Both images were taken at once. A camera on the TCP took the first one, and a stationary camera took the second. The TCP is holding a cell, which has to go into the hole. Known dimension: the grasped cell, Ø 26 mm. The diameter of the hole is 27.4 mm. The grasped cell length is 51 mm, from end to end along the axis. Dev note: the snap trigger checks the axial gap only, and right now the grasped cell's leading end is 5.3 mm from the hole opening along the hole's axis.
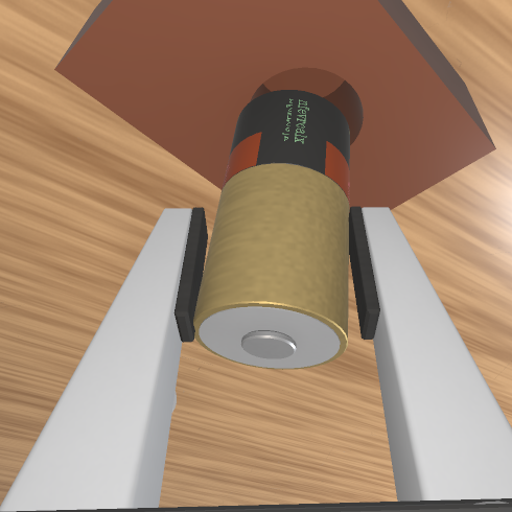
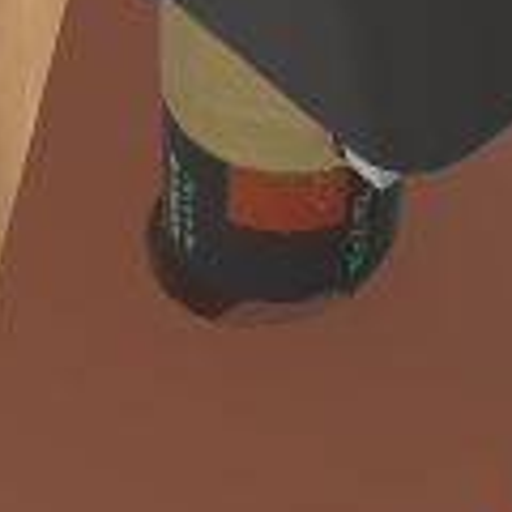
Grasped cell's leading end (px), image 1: (292, 134)
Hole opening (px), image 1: (305, 120)
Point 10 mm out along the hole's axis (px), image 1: (306, 146)
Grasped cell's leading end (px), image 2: (280, 212)
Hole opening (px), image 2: (267, 228)
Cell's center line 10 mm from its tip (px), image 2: (284, 152)
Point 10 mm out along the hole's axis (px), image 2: (257, 171)
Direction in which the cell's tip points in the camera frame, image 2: [-0.13, 0.65, 0.75]
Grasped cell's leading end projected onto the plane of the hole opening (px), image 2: (286, 242)
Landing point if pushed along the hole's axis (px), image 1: (292, 120)

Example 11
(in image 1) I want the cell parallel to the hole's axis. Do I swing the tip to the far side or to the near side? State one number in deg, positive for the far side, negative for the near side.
6

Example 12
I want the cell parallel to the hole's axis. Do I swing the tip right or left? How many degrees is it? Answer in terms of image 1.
5° left
